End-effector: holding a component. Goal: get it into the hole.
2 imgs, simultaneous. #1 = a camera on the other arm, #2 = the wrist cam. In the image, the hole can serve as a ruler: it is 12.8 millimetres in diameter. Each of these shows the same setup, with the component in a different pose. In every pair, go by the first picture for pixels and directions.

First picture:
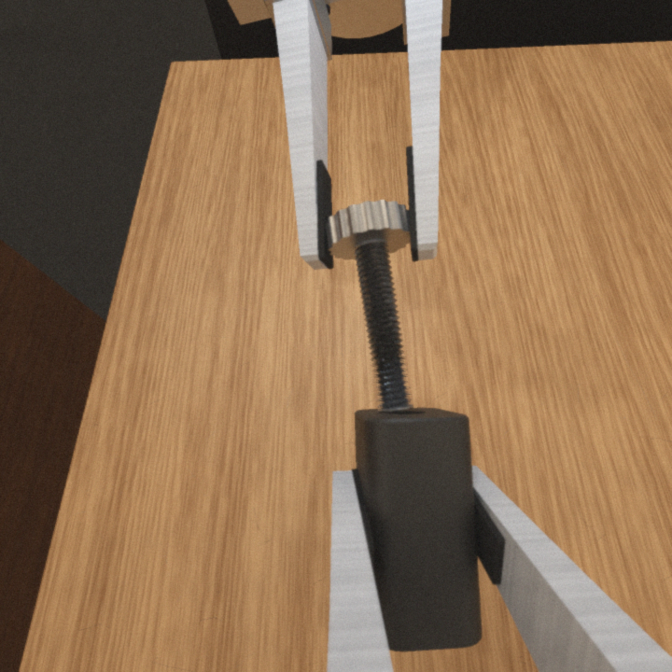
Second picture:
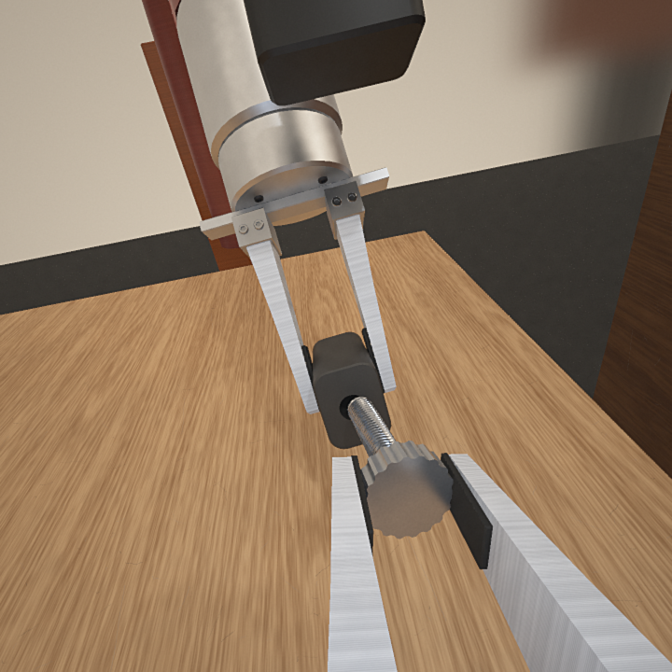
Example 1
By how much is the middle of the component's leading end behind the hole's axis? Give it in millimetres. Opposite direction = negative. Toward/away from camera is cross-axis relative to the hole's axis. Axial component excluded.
+0.3

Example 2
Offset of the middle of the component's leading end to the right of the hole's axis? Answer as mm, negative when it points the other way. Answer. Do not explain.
-3.1

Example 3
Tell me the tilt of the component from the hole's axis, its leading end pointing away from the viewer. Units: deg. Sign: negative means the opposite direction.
0

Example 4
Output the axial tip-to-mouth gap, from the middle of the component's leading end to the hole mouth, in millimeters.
0.8 mm

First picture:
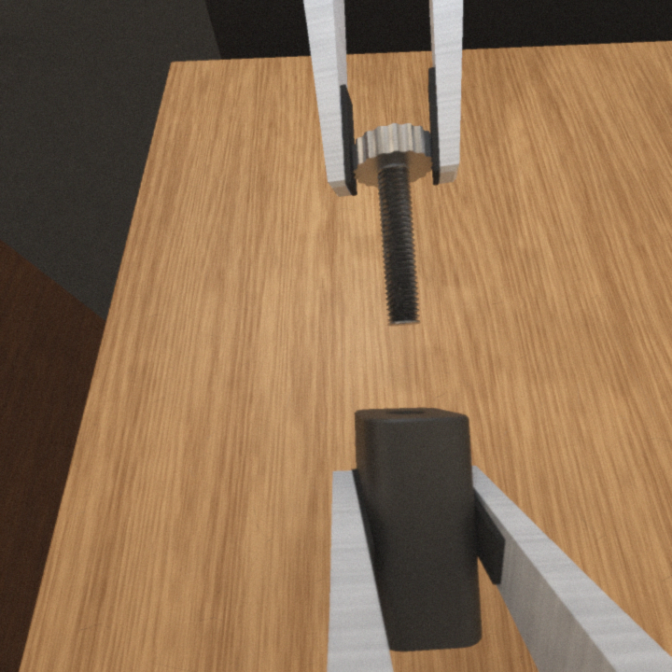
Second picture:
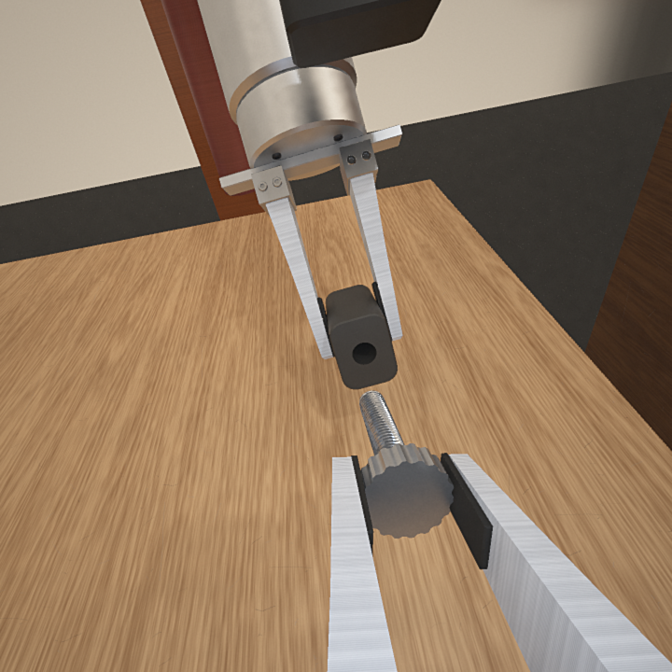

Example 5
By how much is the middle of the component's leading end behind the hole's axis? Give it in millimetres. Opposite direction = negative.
+10.5

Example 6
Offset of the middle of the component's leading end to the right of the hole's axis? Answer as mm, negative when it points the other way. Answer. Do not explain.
+0.7

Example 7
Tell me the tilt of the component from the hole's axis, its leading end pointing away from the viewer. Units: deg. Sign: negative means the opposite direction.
+4

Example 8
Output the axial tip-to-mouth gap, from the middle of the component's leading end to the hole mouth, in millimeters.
29.7 mm

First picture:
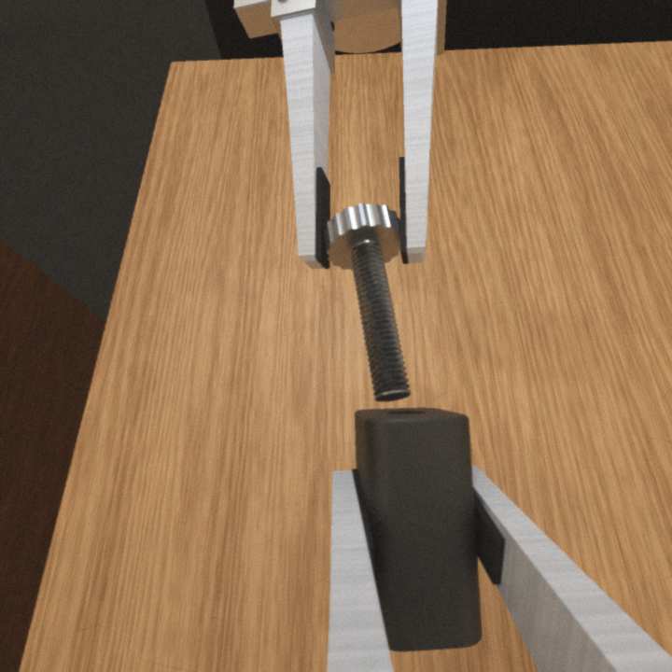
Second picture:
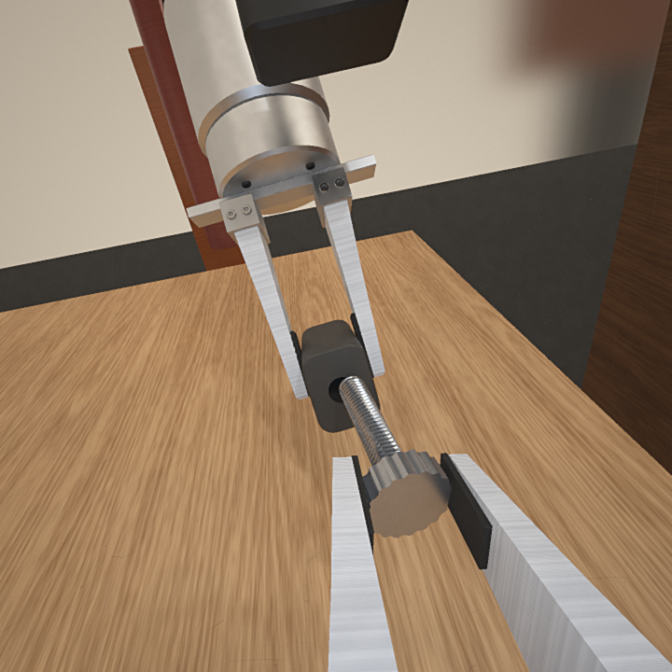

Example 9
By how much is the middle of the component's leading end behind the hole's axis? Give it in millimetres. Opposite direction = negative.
-3.3

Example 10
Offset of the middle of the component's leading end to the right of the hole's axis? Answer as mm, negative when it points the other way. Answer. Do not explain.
-3.9

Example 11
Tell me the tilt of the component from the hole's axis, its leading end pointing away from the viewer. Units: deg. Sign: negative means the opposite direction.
-15

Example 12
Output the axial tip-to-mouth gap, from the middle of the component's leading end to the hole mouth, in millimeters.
4.9 mm
